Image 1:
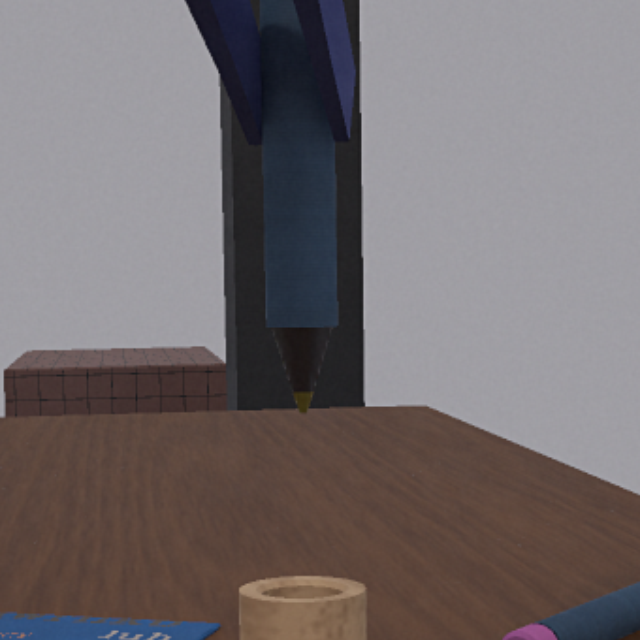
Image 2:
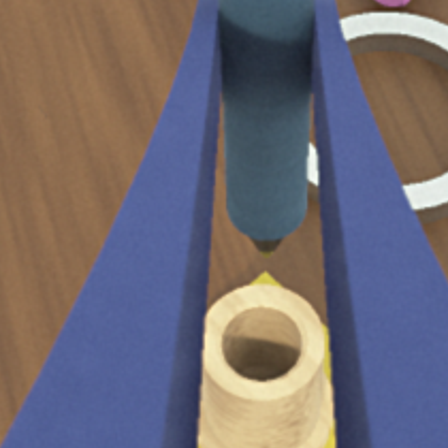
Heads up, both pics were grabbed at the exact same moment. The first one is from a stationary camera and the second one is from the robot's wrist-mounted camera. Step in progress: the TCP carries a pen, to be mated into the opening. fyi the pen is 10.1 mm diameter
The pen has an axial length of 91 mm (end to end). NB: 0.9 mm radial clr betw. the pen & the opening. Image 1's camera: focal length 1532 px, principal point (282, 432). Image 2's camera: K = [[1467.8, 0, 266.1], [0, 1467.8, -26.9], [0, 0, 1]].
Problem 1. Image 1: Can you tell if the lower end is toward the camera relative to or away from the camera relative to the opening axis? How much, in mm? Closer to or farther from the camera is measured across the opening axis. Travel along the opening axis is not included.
0.6 mm toward
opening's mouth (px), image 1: (302, 588)
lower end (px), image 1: (303, 413)
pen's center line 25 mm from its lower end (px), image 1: (300, 234)
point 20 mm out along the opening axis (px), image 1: (299, 450)
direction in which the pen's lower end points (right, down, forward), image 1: [0.02, 0.99, 0.10]
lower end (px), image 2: (266, 254)
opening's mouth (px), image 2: (261, 340)
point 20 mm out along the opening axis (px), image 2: (261, 271)
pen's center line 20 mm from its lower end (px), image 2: (266, 171)
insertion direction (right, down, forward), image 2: [0.00, 0.65, 0.76]
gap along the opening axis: 25.3 mm
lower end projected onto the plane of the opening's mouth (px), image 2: (266, 343)
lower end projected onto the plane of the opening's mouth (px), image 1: (306, 589)
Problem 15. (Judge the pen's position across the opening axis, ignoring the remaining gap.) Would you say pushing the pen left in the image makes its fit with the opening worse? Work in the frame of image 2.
No
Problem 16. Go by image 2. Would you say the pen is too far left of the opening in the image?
No
